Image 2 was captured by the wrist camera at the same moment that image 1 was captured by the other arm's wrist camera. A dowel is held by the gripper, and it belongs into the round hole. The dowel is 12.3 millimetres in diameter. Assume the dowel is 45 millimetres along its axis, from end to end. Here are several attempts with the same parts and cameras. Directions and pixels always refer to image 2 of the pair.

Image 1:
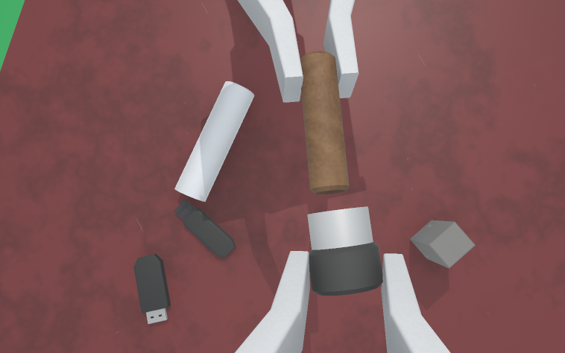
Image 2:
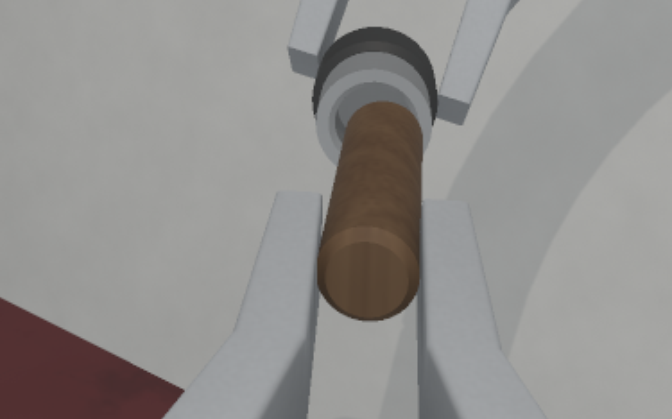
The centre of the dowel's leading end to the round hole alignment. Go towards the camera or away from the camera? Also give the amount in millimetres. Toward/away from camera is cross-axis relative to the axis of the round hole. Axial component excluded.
Away, 0.6 mm
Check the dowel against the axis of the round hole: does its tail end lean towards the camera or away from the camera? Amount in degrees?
Away, 2°
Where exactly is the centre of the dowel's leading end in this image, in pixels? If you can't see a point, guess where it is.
(384, 134)
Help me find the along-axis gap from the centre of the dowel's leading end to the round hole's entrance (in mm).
6.0 mm

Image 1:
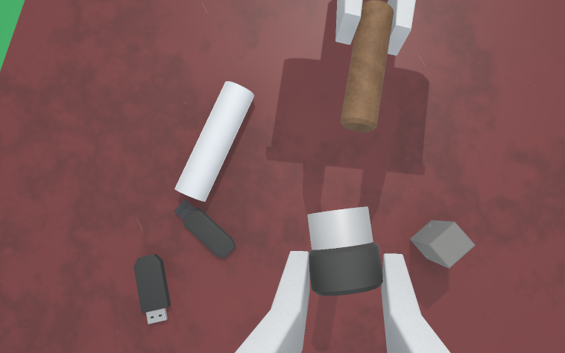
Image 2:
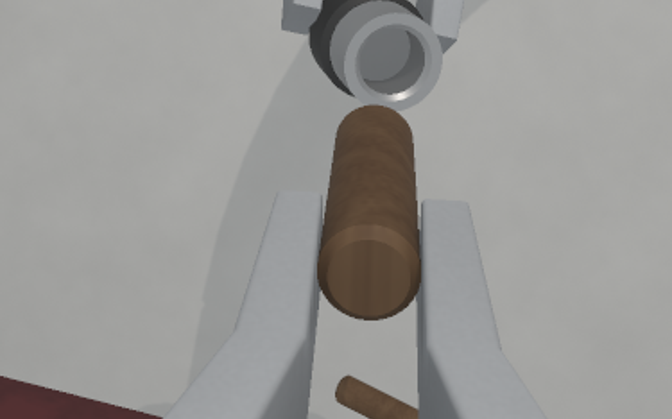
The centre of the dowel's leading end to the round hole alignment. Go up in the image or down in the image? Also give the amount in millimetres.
Up, 4.2 mm
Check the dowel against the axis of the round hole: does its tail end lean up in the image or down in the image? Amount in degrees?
0°
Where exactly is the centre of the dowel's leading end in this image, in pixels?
(374, 138)
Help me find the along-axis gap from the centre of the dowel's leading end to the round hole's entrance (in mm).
26.9 mm

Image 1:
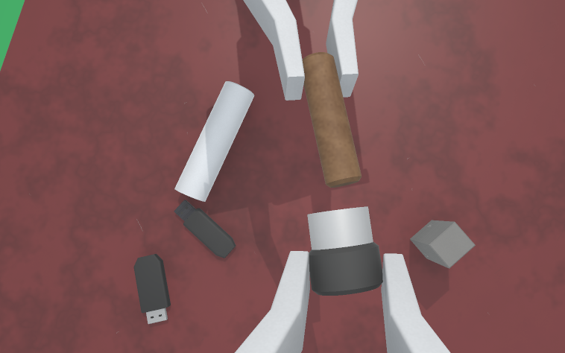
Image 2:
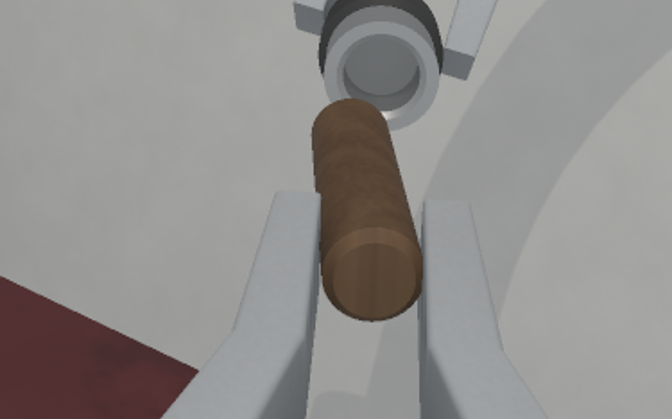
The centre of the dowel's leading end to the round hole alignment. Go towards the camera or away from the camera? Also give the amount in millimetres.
Towards, 6.5 mm
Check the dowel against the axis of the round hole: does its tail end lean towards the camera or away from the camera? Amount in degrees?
Away, 1°
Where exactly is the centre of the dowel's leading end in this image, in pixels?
(349, 132)
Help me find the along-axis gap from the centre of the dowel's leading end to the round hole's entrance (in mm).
8.6 mm
